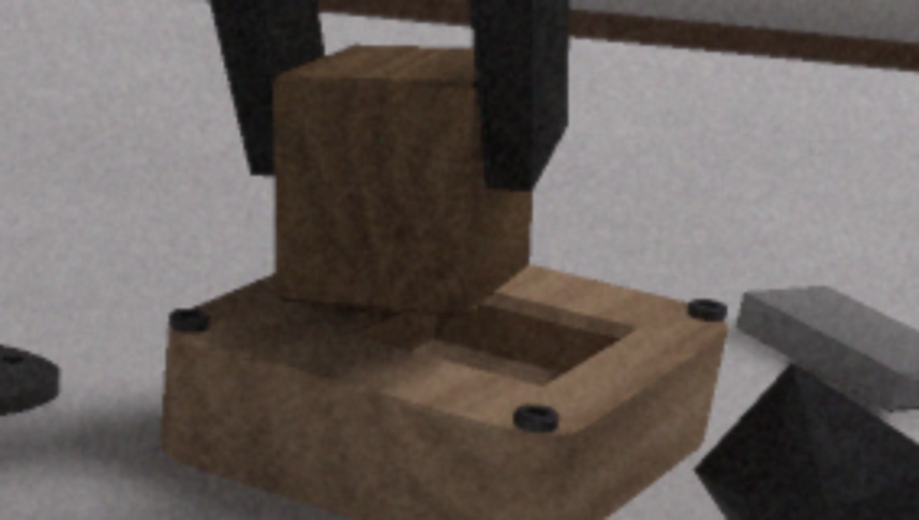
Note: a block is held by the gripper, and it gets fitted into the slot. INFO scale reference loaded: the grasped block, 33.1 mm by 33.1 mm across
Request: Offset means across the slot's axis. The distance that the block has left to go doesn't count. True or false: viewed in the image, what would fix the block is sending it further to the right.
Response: True
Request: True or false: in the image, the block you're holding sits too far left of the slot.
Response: True
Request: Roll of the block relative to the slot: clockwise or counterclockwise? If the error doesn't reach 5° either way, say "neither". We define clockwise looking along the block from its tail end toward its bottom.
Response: counterclockwise
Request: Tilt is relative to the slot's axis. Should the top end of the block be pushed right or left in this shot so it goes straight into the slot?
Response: Right.
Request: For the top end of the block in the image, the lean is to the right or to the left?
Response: left
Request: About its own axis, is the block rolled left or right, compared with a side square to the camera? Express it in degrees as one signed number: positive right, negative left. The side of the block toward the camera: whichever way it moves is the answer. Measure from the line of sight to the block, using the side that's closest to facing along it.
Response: -20
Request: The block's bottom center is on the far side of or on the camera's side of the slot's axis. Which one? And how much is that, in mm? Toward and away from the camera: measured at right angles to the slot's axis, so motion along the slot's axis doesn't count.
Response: far side, 7 mm
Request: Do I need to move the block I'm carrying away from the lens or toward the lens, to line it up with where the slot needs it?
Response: I need to move it toward the lens.
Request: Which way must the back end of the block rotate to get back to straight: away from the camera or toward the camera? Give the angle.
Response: Toward the camera, 2°
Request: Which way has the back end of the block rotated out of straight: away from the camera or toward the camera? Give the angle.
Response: Away from the camera, 2°
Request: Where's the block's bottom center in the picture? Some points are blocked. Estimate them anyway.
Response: [404, 285]
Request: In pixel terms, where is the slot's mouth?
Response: [486, 328]
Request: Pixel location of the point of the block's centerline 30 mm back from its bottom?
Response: [408, 101]
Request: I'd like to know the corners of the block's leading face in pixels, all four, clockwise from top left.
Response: [282, 301], [352, 257], [522, 270], [462, 317]
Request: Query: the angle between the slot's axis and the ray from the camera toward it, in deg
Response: 72°
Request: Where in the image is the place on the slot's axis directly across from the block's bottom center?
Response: [489, 307]
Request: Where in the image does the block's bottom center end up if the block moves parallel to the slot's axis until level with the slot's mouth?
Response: [401, 306]
